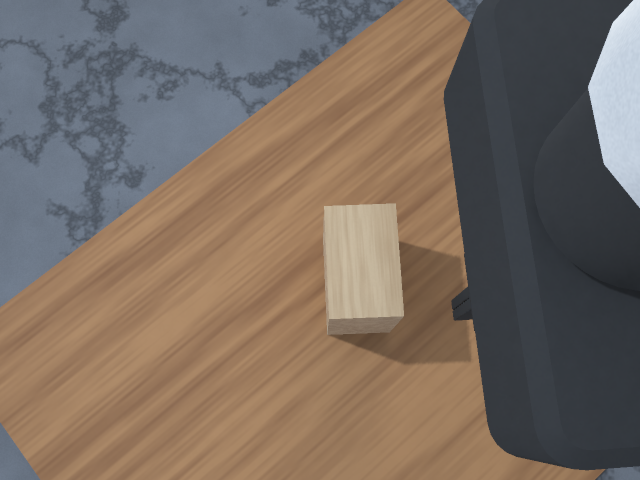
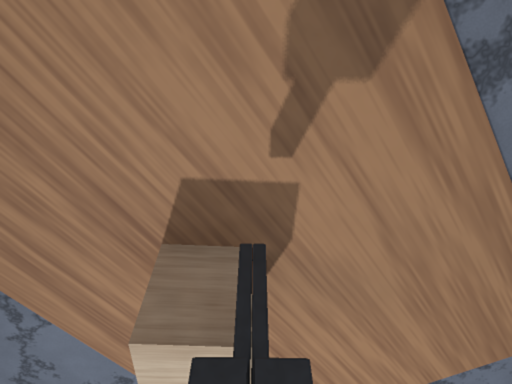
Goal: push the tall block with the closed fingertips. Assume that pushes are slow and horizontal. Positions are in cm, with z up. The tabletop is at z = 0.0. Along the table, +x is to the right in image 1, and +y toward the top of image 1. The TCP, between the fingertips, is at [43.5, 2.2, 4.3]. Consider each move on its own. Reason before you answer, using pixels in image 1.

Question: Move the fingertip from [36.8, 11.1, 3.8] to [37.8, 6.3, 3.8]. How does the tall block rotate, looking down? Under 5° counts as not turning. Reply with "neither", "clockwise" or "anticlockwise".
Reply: Center of mass: [359, 273]
Path: [328, 145] to [350, 232]
The line of the push goes through the center of mass.
That leaves almost no lever to turn it.
Answer: neither

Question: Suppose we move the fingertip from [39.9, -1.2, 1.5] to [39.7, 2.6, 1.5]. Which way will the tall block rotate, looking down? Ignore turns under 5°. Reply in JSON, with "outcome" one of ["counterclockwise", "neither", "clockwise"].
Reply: Center of mass: [359, 273]
Path: [388, 382] to [383, 310]
Looking along the push, its line passes 1.3 cm right of the center of mass.
Pushing on the right turns it counterclockwise.
Answer: {"outcome": "counterclockwise"}
